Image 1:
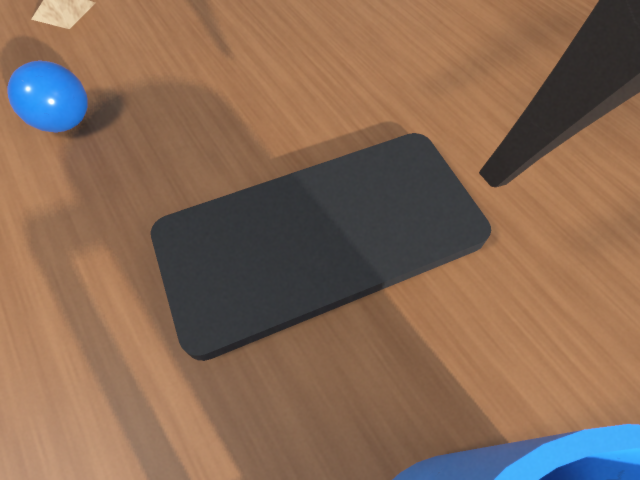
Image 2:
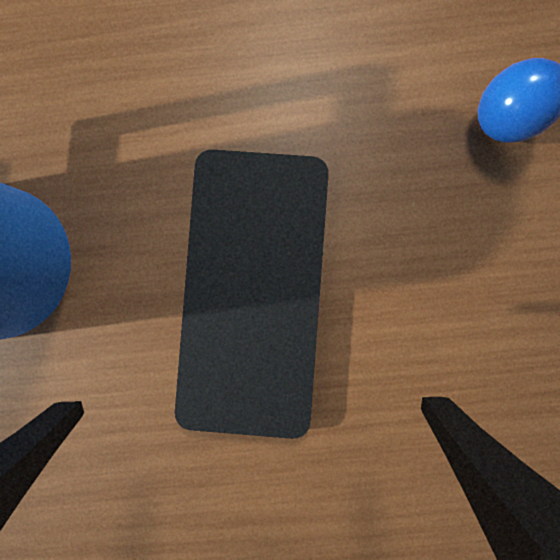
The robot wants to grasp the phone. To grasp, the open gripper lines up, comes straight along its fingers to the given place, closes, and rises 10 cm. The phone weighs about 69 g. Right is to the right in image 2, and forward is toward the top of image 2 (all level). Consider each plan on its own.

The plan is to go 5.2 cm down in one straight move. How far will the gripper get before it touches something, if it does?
All the way

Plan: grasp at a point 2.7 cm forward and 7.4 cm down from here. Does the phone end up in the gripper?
Yes.

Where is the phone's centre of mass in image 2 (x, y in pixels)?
(252, 292)

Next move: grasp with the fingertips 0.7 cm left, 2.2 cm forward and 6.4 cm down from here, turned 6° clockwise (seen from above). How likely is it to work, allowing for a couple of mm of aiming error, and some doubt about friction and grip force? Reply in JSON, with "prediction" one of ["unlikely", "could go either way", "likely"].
{"prediction": "unlikely"}

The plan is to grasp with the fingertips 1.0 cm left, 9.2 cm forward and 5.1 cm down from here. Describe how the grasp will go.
The fingers miss it, and close on air.

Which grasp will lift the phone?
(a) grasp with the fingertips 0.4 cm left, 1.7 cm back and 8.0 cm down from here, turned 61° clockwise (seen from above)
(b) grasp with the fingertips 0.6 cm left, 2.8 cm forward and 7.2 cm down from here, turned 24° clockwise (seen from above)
(b)

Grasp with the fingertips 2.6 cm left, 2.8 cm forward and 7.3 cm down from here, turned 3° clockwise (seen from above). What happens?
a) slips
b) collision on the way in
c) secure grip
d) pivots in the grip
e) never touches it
b

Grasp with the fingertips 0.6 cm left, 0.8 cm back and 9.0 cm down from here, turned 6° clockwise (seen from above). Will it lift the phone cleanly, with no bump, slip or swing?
No
